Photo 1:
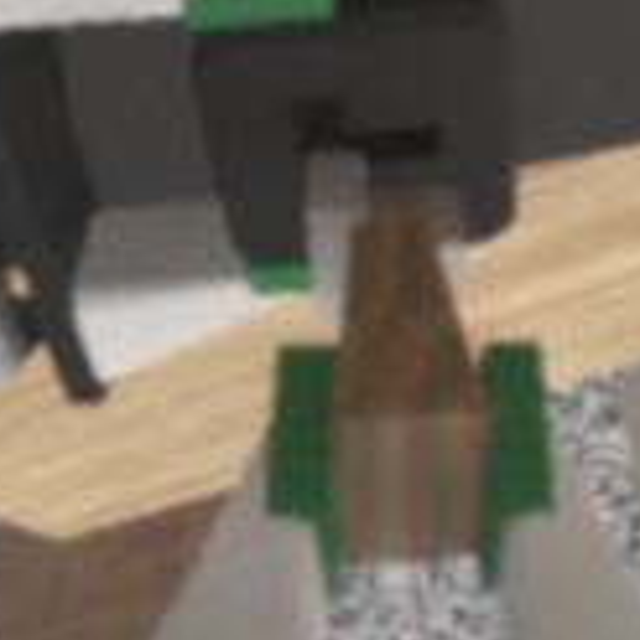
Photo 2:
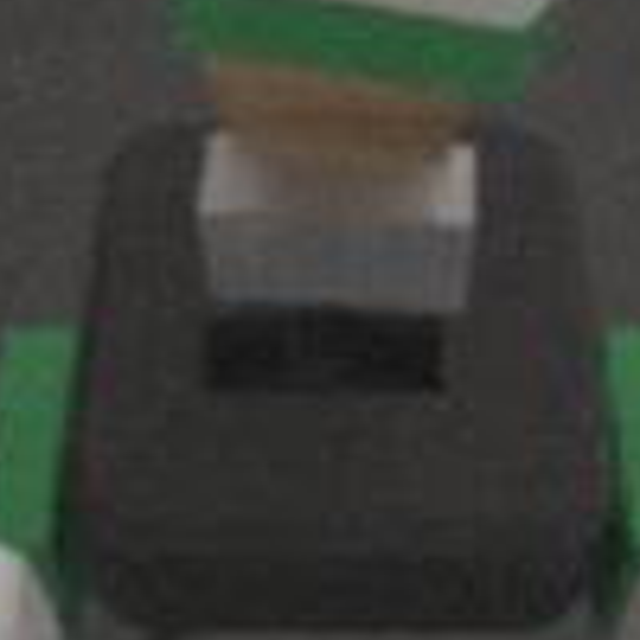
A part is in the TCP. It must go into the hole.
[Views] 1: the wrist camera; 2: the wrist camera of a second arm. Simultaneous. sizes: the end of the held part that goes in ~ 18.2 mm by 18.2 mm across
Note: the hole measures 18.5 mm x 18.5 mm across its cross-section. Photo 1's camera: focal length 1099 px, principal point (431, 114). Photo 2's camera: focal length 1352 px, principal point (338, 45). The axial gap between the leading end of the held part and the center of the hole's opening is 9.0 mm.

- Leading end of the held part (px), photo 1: (384, 203)
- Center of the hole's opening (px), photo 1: (369, 148)
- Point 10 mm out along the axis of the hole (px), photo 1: (373, 198)
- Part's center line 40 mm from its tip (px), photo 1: (409, 475)
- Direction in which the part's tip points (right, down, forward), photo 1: [-0.10, -0.59, 0.80]
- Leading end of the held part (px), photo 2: (346, 209)
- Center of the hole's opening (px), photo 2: (322, 290)
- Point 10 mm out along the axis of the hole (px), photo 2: (321, 214)
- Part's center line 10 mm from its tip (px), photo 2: (345, 123)
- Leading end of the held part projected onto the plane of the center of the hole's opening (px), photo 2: (345, 277)
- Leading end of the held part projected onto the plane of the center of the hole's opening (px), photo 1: (380, 157)
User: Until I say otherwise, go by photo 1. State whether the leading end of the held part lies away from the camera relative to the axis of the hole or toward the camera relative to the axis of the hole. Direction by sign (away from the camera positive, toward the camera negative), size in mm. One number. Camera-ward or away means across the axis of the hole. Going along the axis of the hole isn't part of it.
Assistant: 2
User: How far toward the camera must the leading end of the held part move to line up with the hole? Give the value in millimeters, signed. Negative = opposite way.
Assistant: 2
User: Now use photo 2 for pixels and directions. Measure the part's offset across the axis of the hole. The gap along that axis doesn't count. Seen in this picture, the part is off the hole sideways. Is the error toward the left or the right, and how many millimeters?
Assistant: Toward the right, 2 mm
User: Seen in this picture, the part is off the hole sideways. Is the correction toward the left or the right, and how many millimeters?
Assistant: Toward the left, 2 mm
